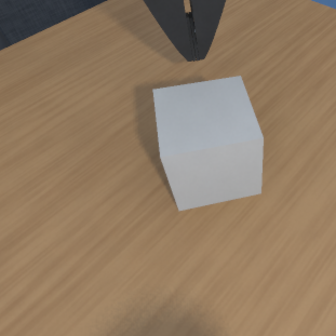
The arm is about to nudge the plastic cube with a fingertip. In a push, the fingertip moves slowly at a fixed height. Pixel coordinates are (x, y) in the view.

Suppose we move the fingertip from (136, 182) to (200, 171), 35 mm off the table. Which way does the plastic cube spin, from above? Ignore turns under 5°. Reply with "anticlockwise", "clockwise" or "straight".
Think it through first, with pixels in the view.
In the view, it goes mostly right.
The center of mass is at (209, 143). Projected to the push's height, it's at (208, 134).
The push's line passes below the center of mass.
Pushing right, below the center of mass, turns it counterclockwise.
Answer: anticlockwise
